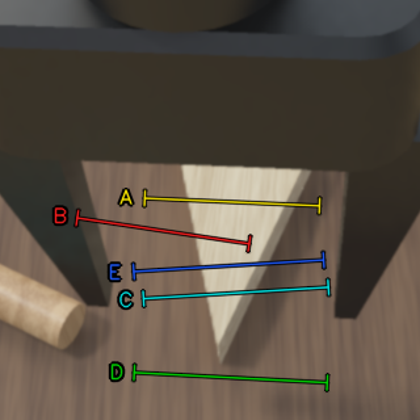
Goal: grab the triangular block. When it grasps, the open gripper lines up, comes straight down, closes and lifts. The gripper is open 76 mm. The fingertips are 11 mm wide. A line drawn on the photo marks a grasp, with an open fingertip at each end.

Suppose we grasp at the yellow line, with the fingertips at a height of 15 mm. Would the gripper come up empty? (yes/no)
no
